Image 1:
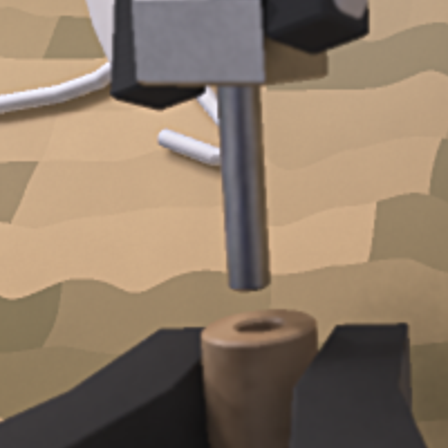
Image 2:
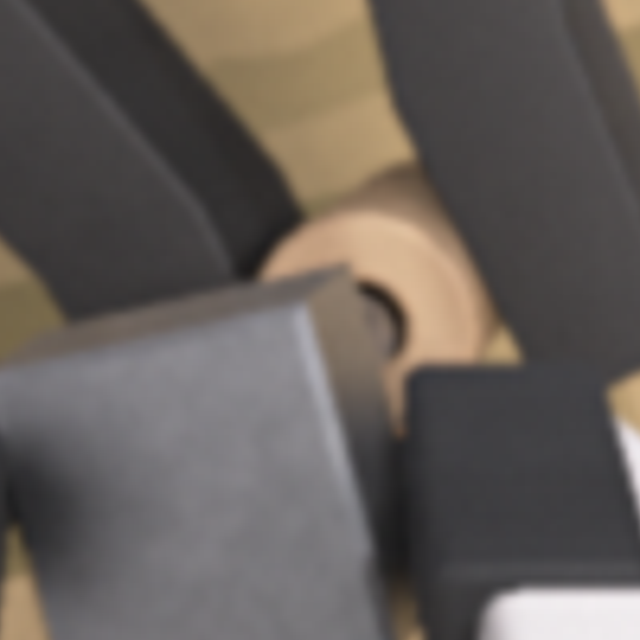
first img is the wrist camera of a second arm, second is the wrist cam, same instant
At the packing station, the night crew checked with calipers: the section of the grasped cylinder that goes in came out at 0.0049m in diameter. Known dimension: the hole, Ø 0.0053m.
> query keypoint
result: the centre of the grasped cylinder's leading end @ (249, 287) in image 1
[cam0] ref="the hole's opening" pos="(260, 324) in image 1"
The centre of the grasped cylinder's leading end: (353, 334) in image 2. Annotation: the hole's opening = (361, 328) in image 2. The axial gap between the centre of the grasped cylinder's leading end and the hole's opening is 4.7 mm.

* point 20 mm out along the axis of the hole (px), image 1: (250, 160)
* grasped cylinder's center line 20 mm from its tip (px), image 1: (240, 120)
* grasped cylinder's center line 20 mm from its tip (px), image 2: (264, 428)
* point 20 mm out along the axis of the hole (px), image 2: (277, 415)
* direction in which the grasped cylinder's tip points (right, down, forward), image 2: [0.27, -0.05, 0.96]
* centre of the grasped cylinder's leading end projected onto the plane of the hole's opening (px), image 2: (370, 316)
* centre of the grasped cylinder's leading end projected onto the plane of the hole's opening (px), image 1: (252, 325)
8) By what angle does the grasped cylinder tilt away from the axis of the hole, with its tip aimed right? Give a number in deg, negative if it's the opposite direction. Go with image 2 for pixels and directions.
0
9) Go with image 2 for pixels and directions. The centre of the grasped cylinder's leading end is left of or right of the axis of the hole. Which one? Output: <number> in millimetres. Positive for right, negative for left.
0.6
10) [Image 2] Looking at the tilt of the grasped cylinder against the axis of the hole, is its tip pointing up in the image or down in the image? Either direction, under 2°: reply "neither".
neither
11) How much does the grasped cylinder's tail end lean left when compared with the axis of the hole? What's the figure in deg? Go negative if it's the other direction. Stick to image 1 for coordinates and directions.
0
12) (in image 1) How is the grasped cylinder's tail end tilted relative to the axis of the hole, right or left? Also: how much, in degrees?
0°
